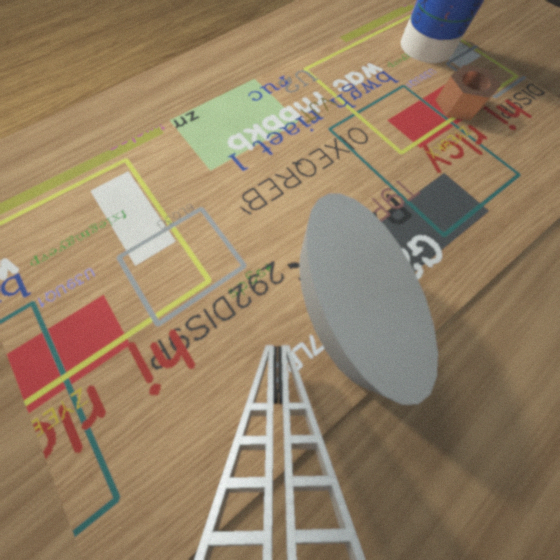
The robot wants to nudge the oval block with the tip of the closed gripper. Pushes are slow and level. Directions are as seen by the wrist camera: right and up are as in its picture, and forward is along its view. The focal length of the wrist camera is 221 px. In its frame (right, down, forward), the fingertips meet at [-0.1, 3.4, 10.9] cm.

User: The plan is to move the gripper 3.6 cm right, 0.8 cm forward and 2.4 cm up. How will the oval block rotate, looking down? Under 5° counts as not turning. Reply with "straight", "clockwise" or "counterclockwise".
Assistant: straight

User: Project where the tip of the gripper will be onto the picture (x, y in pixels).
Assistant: [345, 298]

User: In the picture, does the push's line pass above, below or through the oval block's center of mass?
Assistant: Through it
